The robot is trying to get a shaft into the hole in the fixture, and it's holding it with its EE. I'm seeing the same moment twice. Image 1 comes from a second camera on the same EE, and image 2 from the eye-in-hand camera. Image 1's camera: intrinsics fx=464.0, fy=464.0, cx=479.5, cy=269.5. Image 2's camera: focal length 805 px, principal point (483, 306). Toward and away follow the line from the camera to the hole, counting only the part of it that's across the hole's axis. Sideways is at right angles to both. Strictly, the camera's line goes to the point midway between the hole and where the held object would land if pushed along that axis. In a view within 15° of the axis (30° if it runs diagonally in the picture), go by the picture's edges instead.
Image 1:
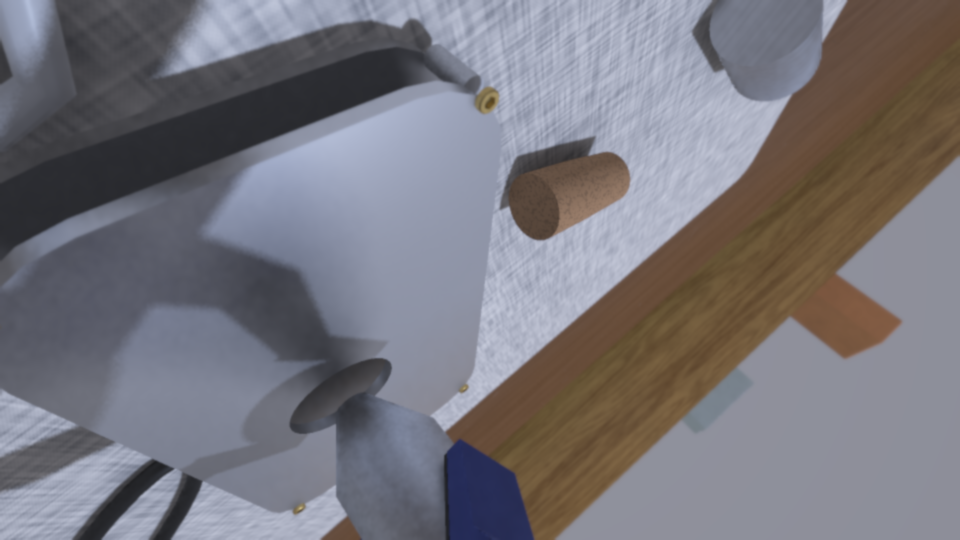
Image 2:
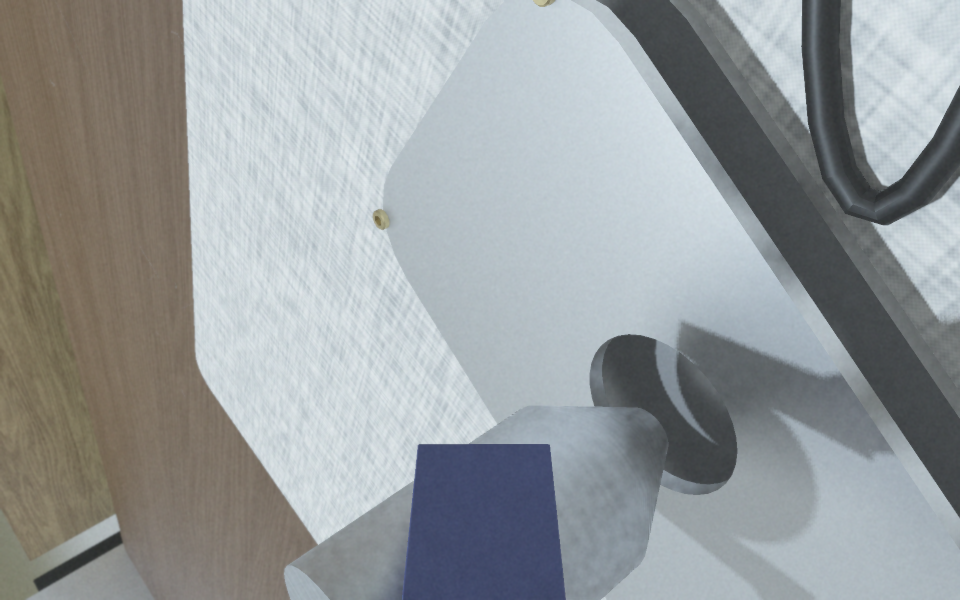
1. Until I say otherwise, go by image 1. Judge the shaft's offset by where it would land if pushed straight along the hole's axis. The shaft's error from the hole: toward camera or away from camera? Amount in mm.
Toward camera, 1.0 mm.

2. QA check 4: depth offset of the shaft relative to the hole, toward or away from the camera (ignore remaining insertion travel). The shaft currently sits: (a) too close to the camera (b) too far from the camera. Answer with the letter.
a

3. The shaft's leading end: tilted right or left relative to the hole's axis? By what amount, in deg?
left, 2°

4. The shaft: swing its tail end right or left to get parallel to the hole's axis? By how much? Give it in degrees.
left, 2°

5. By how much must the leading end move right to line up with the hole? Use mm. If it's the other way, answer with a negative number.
-0.5
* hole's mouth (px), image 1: (344, 396)
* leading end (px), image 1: (351, 404)
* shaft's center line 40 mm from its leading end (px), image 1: (439, 530)
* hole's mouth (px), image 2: (657, 415)
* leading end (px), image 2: (645, 431)
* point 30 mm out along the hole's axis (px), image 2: (536, 509)
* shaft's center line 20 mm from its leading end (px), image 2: (564, 495)
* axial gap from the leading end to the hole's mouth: 3.7 mm
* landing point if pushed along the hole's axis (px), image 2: (659, 421)
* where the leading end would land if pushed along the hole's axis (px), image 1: (344, 394)

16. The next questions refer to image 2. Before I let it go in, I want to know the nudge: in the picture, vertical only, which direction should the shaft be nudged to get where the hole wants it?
Up

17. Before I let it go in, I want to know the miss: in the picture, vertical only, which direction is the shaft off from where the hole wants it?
Down
